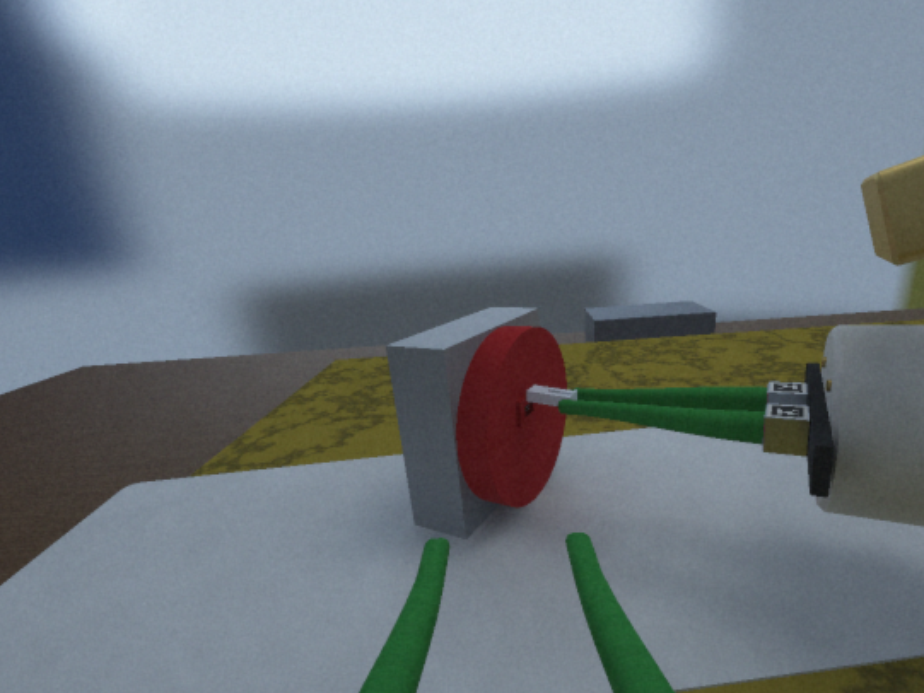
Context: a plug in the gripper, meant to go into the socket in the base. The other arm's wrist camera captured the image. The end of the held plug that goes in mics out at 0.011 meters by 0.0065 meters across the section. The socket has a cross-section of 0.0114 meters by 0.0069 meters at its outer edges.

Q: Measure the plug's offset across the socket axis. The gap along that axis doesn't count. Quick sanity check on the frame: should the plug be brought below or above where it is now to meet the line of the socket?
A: Below

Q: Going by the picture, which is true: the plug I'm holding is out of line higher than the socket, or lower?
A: higher

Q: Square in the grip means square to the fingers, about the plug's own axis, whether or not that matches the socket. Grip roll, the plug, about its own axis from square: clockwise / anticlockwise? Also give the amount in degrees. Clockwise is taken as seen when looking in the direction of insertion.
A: Can't tell exactly from this view: somewhere between 29.0 degrees clockwise and 14.0 degrees anticlockwise. A closer look or another angle would help.

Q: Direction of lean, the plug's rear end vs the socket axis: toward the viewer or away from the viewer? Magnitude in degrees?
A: away, 1.0 degrees

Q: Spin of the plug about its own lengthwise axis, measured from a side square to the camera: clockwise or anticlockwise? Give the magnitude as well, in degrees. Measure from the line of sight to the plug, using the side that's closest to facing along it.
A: Unclear from this view: somewhere between 18.0 degrees anticlockwise and 61.0 degrees anticlockwise. A closer look or another angle would help.

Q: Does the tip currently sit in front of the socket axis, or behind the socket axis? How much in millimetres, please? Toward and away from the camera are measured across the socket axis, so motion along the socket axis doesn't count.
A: Unclear from this view: somewhere between 10.0 mm in front and 1.0 mm behind. A closer look or another angle would help.

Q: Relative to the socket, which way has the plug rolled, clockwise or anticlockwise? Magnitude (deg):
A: Unclear from this view: somewhere between 16.0 degrees clockwise and 27.0 degrees anticlockwise. I'd look again from closer, or from another side.
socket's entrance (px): (529, 408)
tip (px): (530, 392)
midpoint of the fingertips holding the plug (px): (565, 400)
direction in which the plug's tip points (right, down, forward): [-0.88, -0.15, 0.46]
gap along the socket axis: 0.3 mm
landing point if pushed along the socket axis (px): (529, 392)
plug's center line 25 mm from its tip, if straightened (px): (569, 397)
